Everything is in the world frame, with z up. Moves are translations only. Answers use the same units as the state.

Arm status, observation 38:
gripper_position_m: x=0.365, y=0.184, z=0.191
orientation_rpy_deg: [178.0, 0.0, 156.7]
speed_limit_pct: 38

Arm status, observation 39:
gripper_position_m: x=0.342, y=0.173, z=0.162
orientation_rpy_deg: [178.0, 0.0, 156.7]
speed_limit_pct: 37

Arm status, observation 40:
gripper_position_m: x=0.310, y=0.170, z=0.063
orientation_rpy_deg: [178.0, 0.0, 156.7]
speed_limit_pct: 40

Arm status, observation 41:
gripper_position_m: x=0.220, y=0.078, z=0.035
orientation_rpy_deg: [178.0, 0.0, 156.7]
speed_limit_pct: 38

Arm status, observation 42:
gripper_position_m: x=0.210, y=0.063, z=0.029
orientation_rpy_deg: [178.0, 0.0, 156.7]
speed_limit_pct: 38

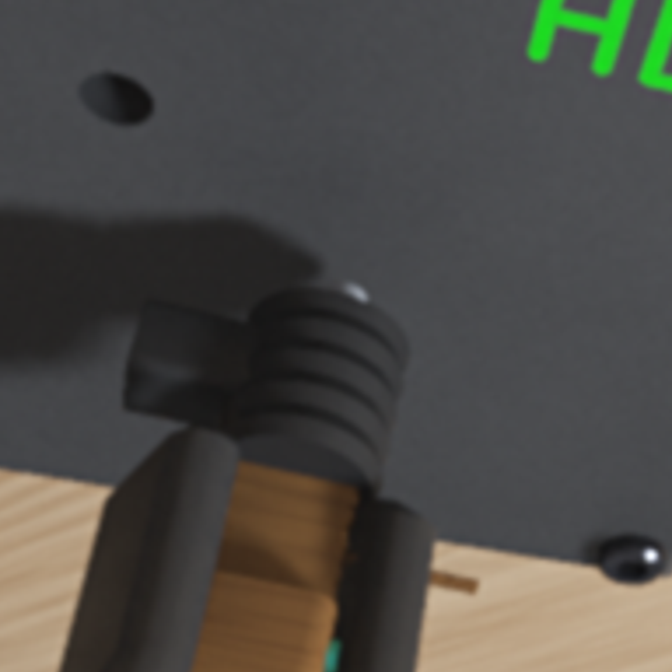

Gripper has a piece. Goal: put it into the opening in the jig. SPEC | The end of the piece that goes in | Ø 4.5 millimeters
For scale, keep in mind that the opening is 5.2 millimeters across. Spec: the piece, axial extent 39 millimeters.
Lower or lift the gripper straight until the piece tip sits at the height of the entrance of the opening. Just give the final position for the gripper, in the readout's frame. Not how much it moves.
x=0.210, y=0.063, z=0.025

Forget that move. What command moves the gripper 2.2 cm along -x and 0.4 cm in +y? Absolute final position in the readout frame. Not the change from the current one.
x=0.188, y=0.067, z=0.029

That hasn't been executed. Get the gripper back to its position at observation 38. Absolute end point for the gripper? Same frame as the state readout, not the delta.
x=0.365, y=0.184, z=0.191
